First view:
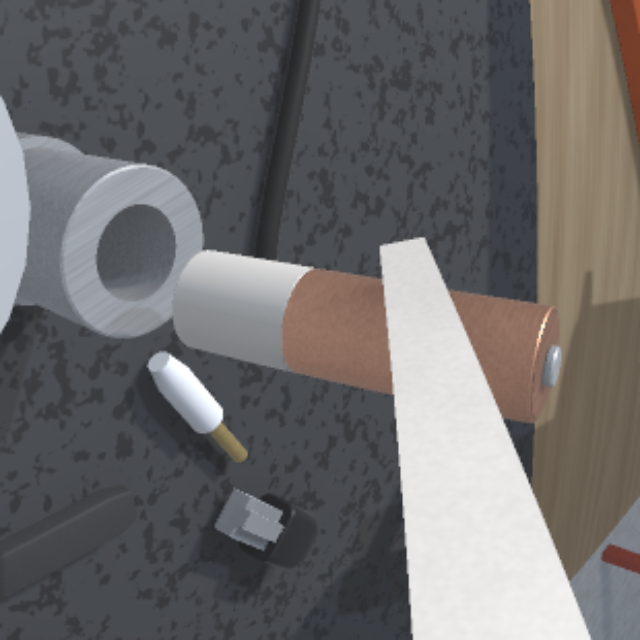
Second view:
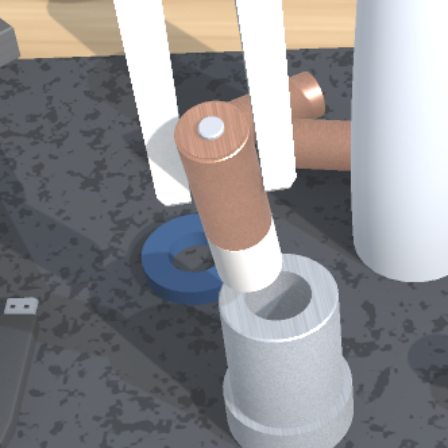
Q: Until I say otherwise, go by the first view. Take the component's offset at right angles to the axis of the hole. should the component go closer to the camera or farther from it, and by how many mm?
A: closer to the camera, 4.2 mm
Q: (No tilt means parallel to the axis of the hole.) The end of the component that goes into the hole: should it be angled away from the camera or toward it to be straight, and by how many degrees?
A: Away from the camera, 13°
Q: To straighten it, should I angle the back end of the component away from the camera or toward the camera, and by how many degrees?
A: Toward the camera, 13 degrees
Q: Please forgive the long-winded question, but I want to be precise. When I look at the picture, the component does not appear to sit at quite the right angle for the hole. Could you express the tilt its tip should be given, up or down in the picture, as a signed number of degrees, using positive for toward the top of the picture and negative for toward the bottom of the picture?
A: +5°
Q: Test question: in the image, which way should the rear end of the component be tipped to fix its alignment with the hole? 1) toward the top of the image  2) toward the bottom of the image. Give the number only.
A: 2
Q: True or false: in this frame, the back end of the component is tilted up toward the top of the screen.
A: True
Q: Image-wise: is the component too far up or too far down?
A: Too far down
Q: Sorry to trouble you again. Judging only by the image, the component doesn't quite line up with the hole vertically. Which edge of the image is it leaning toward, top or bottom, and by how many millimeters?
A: Bottom, 3.5 mm
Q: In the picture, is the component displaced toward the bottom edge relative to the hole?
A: Yes
